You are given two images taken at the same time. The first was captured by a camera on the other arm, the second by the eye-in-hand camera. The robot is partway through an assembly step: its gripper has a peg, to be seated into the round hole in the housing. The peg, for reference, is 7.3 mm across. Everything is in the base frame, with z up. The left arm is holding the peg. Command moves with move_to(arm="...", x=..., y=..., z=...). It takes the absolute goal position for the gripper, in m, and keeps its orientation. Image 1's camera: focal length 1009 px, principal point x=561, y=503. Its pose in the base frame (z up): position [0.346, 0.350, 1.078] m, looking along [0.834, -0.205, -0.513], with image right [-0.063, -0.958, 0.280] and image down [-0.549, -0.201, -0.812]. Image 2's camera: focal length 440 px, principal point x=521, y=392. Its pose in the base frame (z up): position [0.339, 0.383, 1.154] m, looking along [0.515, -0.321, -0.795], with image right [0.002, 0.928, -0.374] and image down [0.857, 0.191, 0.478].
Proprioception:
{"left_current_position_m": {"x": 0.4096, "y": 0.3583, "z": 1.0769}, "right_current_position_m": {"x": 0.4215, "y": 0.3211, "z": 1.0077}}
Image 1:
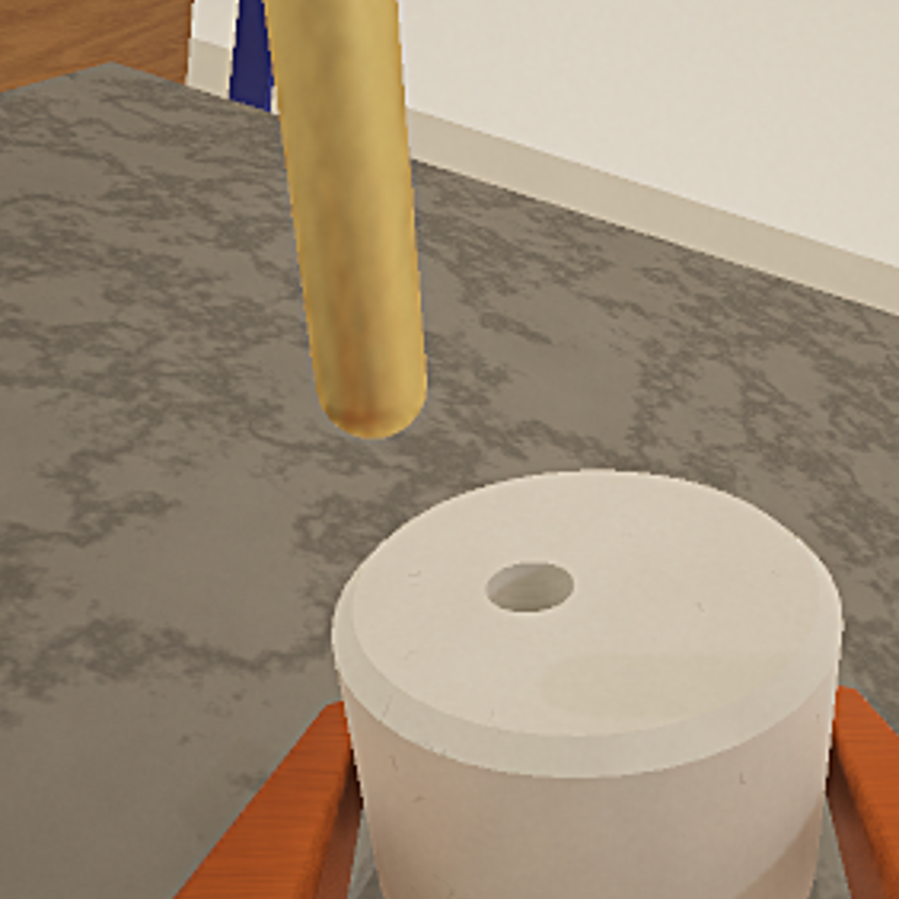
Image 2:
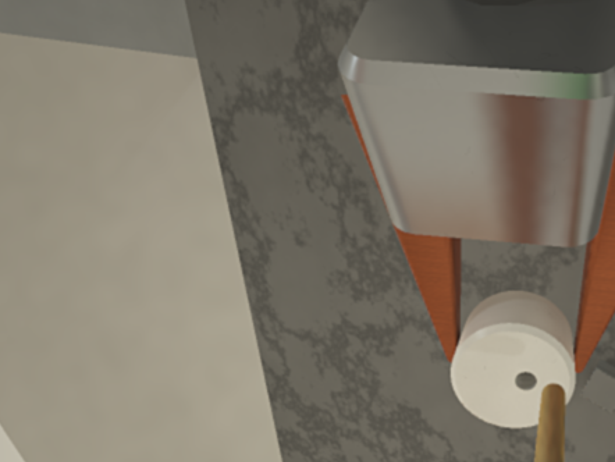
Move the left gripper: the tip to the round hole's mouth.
move_to(arm="left", x=0.4200, y=0.3421, z=1.0588)
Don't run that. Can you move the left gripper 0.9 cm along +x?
move_to(arm="left", x=0.4186, y=0.3583, z=1.0769)
